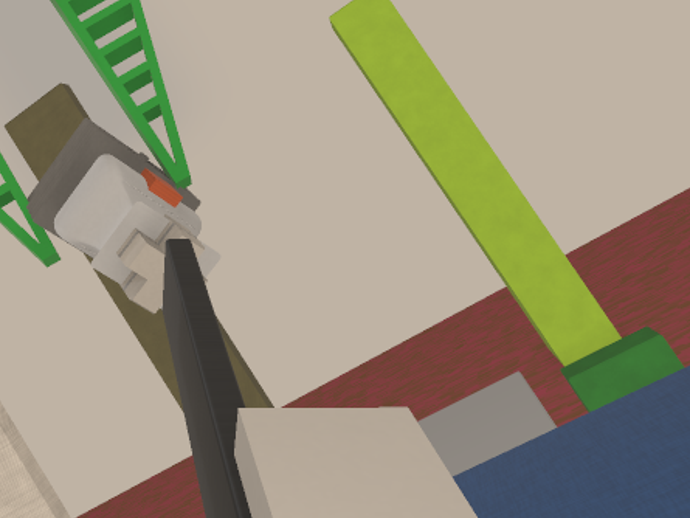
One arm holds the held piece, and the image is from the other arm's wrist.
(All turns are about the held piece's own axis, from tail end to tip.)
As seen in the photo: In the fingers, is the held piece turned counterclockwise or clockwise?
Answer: Counterclockwise
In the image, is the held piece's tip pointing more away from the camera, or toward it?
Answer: Toward
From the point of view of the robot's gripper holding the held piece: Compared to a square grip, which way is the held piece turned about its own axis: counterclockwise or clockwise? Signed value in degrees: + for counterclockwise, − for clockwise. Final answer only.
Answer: -26
